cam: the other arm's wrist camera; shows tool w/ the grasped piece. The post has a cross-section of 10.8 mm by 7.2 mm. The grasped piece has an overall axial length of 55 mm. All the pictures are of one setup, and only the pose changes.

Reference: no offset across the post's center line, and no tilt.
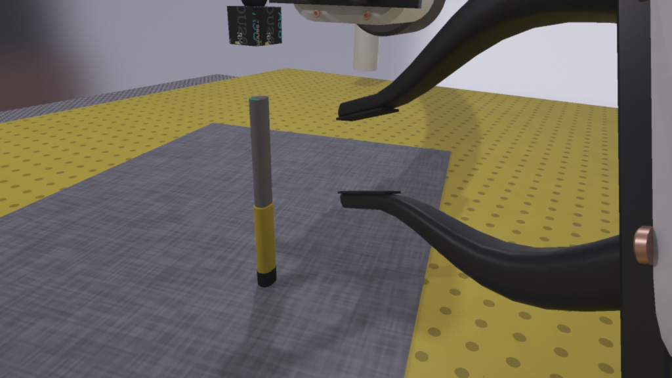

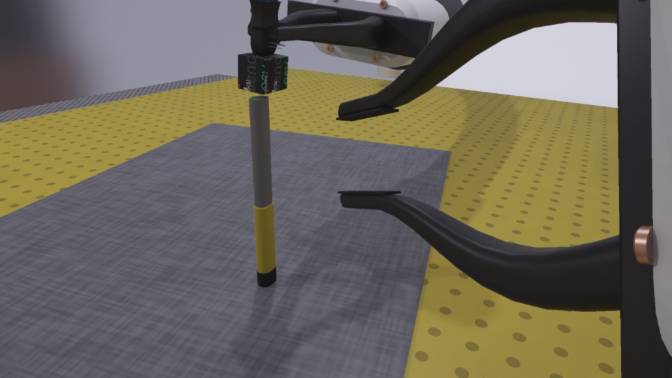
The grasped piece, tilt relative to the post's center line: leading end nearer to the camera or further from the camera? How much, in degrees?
3° further
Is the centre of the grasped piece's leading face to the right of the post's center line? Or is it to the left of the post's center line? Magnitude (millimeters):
2.1 mm right
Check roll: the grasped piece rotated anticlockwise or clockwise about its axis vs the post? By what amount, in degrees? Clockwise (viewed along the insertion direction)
1° anticlockwise
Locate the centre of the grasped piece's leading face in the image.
(262, 88)
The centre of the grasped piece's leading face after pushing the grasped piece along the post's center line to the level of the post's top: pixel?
(263, 95)
